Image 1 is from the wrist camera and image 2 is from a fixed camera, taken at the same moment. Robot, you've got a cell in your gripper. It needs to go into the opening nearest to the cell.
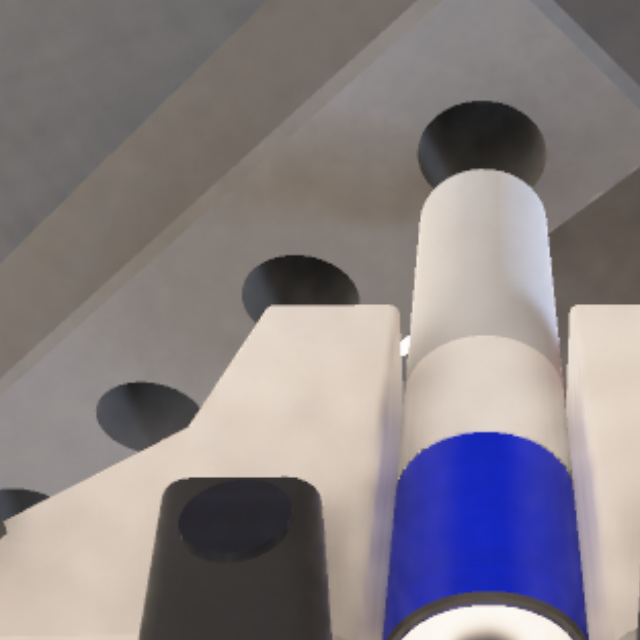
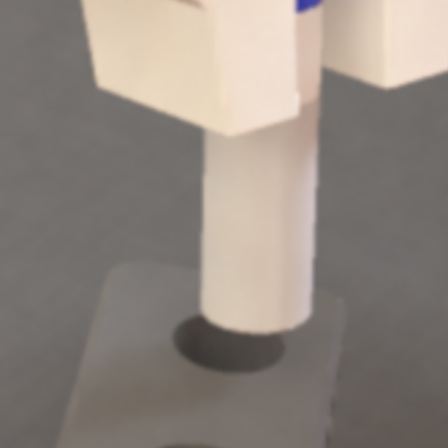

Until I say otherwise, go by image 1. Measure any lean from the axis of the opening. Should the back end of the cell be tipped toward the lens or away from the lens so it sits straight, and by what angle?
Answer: Away from the lens, 8°
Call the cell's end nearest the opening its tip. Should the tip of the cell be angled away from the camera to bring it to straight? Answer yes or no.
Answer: no
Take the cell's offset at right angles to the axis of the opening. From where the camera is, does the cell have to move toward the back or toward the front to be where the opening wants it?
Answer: front
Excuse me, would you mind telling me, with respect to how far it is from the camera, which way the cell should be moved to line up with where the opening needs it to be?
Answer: Nearer the camera
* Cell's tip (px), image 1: [483, 223]
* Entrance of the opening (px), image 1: [482, 156]
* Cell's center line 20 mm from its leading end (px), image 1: [484, 371]
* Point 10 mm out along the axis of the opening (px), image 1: [482, 229]
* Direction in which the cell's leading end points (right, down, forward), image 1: [-0.04, -0.53, 0.85]
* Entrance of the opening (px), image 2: [228, 342]
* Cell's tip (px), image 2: [255, 311]
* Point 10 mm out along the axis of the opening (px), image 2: [239, 254]
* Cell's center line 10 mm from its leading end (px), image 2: [258, 216]
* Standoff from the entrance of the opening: 5.2 mm
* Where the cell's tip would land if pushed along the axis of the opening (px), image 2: [249, 357]
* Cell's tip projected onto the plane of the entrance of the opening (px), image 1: [483, 185]
